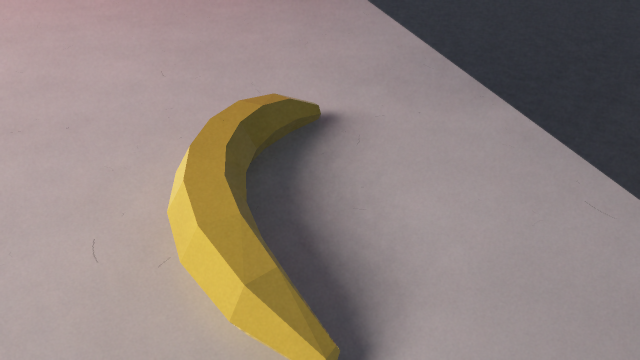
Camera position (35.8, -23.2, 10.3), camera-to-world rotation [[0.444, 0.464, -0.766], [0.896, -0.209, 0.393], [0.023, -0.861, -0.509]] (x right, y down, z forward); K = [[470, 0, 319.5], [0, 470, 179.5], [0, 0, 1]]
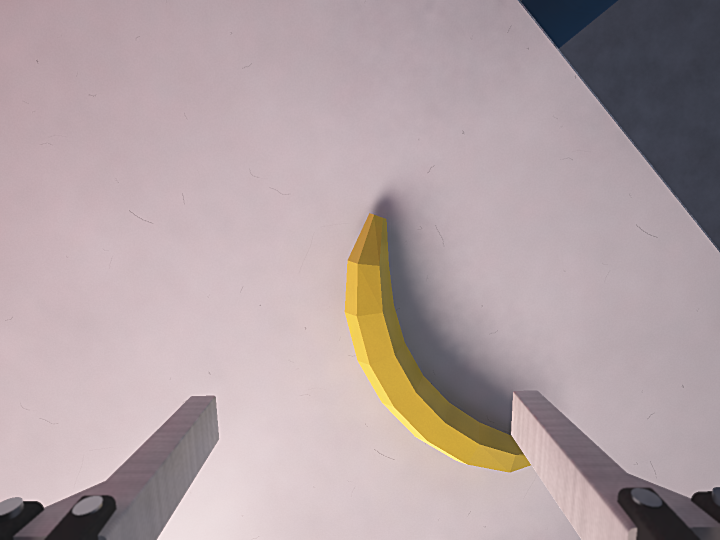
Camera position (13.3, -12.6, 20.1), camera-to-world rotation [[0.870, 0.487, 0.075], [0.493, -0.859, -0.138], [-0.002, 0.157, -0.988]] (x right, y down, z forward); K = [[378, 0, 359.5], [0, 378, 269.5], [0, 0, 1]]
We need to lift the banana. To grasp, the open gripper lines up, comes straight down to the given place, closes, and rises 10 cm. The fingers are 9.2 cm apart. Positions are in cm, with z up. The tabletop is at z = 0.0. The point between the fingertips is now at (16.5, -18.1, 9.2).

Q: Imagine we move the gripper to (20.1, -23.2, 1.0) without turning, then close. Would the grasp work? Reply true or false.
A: false
